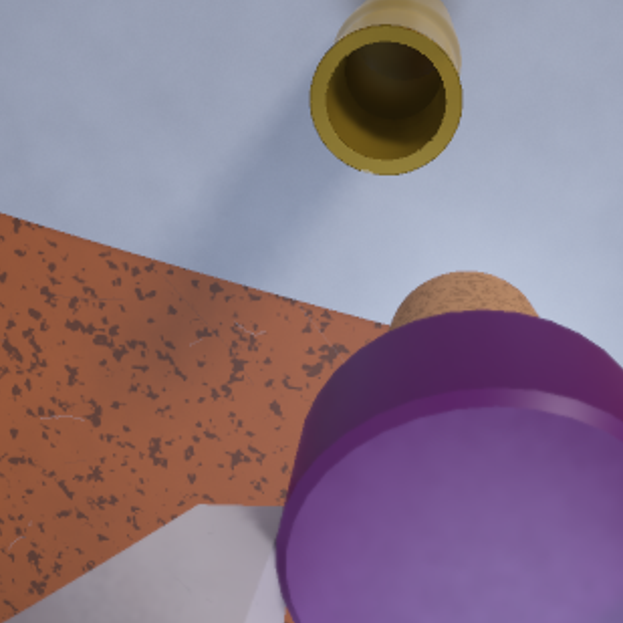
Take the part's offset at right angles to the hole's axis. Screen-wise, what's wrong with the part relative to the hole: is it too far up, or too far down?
It's too far down on the screen.
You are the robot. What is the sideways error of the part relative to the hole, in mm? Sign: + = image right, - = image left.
+13.0 mm
